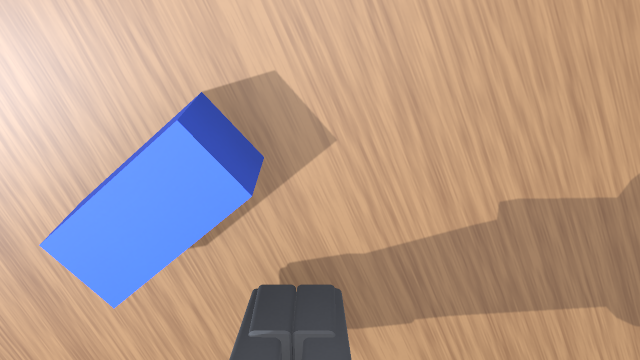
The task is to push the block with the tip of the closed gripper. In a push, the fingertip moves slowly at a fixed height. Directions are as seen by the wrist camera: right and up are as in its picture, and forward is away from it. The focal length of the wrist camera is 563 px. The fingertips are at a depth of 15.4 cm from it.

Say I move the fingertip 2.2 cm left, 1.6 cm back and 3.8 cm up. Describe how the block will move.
It slides, and turns counterclockwise by about 40° (seen from above).

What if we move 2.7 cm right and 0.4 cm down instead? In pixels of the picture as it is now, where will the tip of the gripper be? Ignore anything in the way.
(397, 333)

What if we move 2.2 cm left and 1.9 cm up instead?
(216, 247)

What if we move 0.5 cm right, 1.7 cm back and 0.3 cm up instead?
(316, 322)
